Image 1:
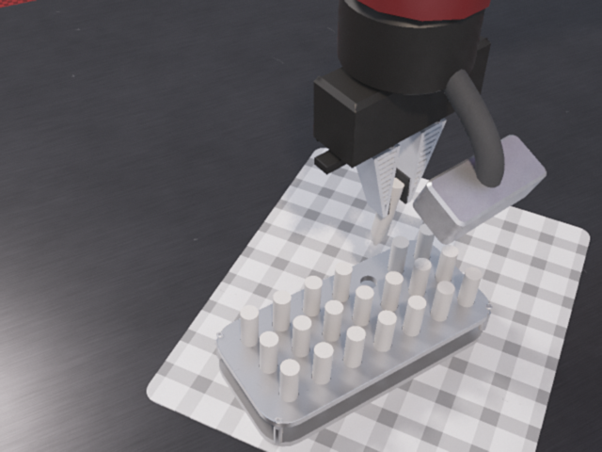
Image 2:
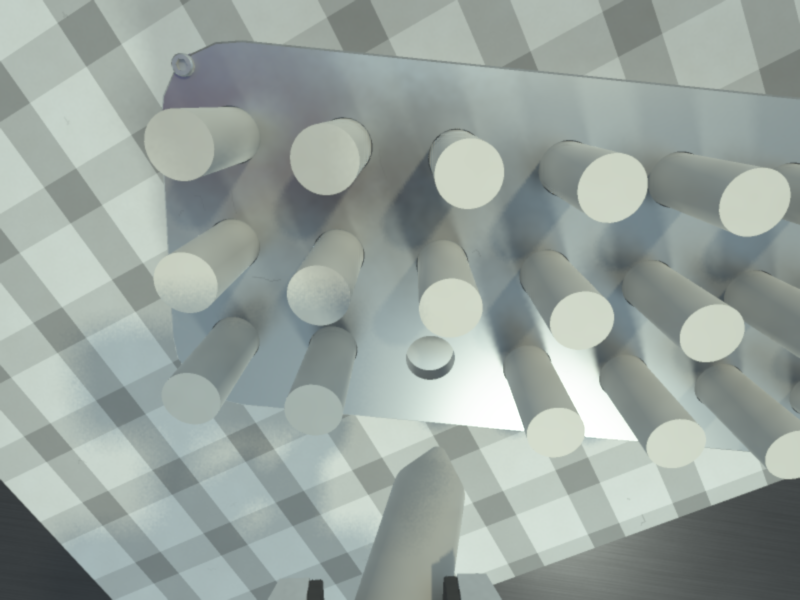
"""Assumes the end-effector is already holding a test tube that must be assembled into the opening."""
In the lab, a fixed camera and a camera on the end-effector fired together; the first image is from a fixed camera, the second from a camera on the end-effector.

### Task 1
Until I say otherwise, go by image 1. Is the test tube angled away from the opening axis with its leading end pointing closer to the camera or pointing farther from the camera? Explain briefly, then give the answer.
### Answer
If it were straight, the test tube would be seen about 44° from end-on
It's seen about 53° from end-on
Its rear end leans 53 - 44 = 9° farther from the camera, so its leading end points closer to the camera
So: closer

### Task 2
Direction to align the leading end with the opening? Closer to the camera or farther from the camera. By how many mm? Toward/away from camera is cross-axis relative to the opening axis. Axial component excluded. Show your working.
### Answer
Image 1: leading end at x=375, y=244, opening at x=368, y=282
Image 2: leading end at x=438, y=453, opening at x=430, y=358
Let g be the gap along the axis, d the offset away from image 1's camera, and s the offset to the right in image 1
s ≈ 0.5 mm
In image 1 it looks 24.2 mm out along the axis: 0.66 g + 0.75 d = 24.2
In image 2 it looks 0.1 mm across the axis (right is positive): -0.8 d - 0.6 s = 0.1
Solving: g = 37.2 mm, d = -0.5 mm
So: 0.5 mm farther

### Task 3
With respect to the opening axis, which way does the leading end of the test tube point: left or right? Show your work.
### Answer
Leading end at x=375, y=244
30 mm back along its center line: x=387, y=207
If it were straight, that would be at x=380, y=210
The difference has a component of 6.4 px right
At about 1.65 px/mm, that's 6.4 / 1.65 = 3.9 mm
Its rear end leans asin(3.9 / 30) = 7° that way, so its leading end points left
So: left
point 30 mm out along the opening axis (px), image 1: x=373, y=251
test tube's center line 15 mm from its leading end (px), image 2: x=423, y=515
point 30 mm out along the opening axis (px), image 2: x=436, y=432
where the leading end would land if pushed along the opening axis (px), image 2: x=430, y=355
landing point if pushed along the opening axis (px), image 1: x=369, y=282
